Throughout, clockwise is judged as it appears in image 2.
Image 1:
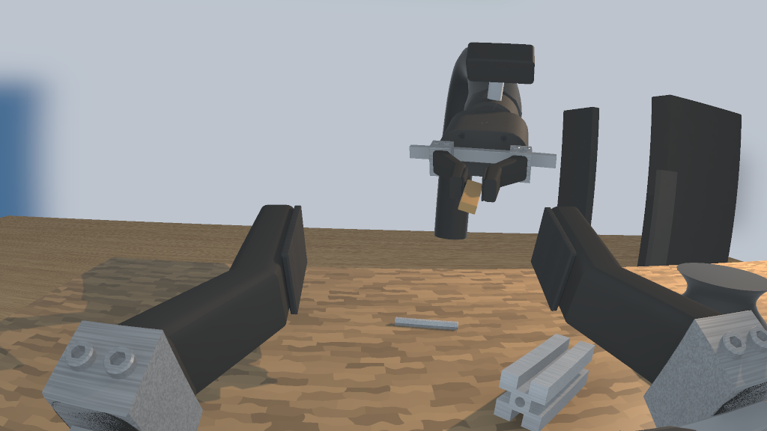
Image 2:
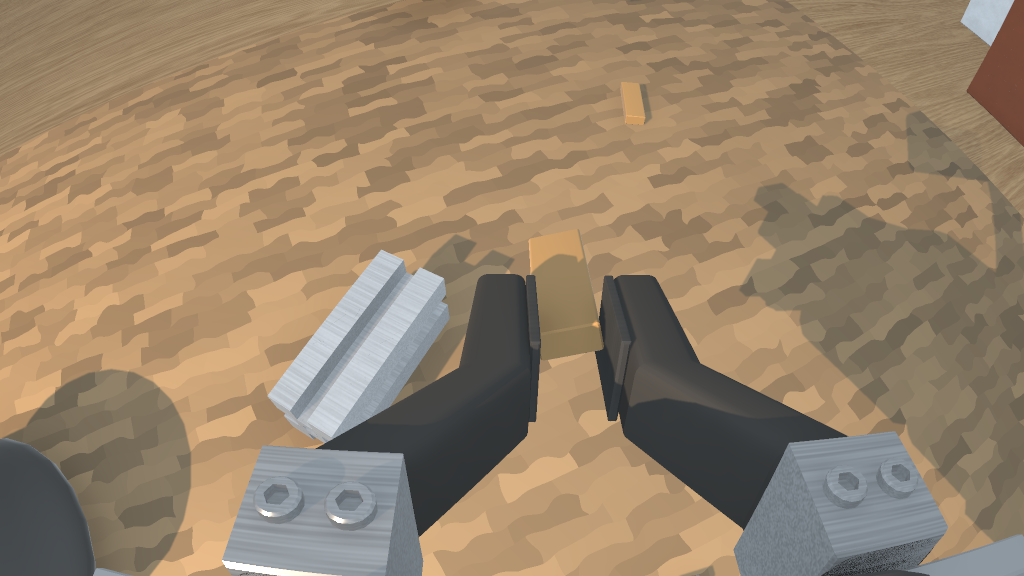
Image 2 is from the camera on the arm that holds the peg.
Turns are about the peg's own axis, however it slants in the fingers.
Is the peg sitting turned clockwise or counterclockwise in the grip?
Counterclockwise
